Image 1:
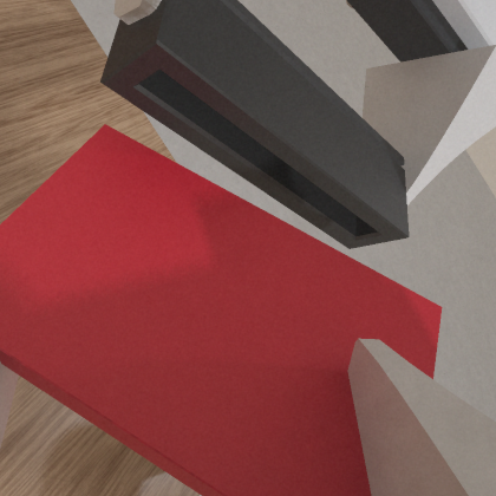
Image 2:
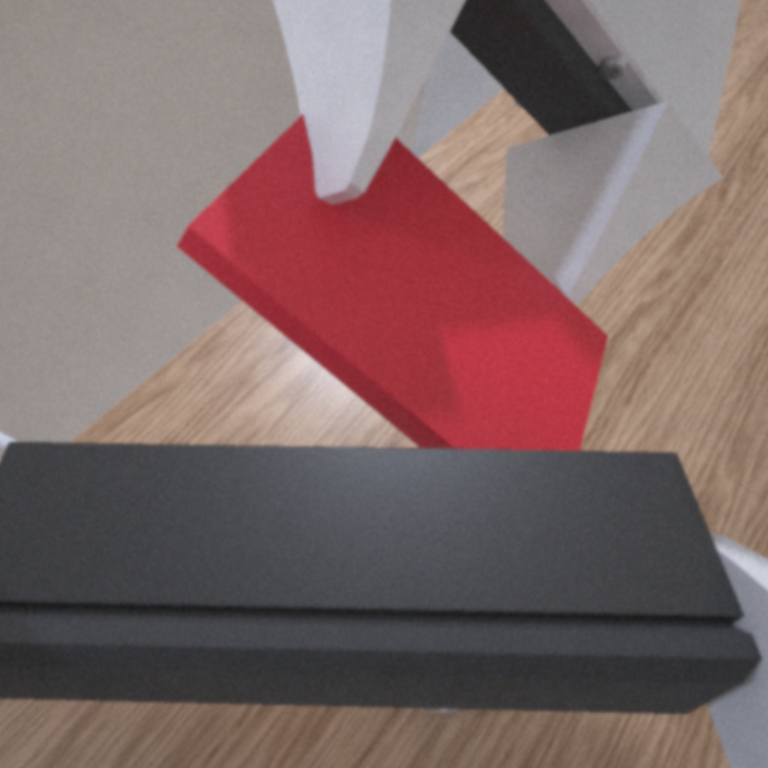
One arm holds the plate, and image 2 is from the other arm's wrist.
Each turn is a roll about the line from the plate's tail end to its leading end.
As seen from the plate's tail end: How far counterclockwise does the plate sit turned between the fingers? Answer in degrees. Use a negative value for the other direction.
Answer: -14

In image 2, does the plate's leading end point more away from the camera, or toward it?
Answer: Toward
